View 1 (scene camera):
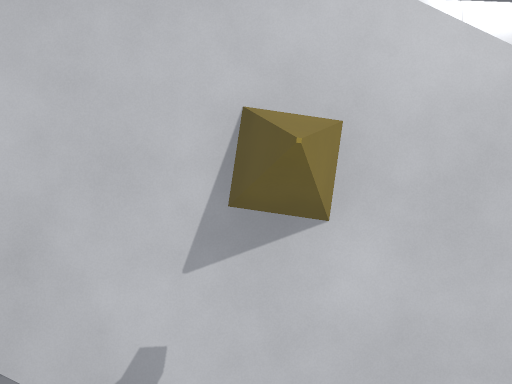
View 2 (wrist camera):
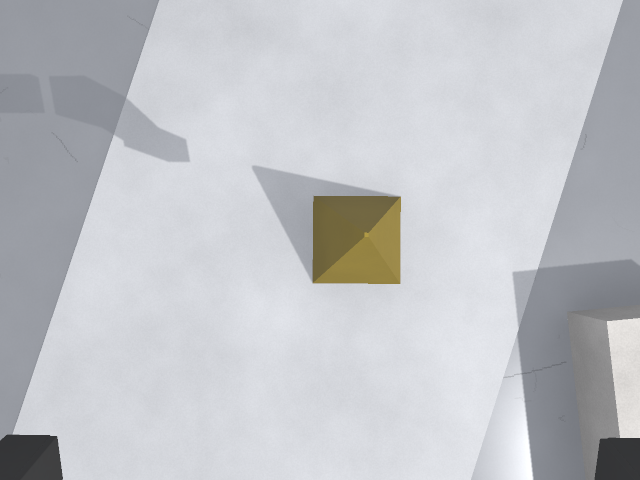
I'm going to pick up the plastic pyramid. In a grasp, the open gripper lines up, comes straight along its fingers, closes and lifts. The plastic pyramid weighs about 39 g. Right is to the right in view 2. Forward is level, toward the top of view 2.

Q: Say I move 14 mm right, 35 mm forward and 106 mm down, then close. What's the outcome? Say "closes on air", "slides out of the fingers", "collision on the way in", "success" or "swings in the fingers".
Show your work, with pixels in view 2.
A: Open fingertips: [232, 264] and [493, 264]
Their height above the table: 57 mm
Way in: clear.
Between the pads: nothing. They close 4 mm to the side of it.
Answer: closes on air

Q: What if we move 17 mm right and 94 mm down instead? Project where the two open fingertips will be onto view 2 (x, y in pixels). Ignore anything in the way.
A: [235, 359] and [512, 360]

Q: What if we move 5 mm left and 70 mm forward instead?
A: [41, 93] and [565, 92]

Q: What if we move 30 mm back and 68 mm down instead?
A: [166, 469] and [488, 471]

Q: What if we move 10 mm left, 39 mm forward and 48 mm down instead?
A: [112, 254] and [472, 254]
